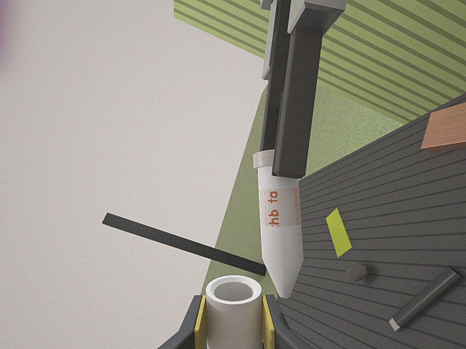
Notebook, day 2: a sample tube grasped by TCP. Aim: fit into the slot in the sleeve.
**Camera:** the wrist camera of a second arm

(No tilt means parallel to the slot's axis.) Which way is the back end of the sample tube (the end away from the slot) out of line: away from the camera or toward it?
Away from the camera
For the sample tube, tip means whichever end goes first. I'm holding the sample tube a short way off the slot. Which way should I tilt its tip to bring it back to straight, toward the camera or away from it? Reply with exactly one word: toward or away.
away
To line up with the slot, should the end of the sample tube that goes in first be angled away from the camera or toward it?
away
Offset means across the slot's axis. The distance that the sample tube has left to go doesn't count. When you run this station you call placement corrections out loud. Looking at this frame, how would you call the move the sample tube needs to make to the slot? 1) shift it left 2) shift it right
1
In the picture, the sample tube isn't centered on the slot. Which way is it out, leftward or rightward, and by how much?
Rightward, 24.6 mm
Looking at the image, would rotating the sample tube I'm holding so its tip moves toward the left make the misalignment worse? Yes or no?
No
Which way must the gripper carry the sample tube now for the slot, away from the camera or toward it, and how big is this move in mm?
Away from the camera, 10.4 mm.
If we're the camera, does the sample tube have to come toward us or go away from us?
away from us
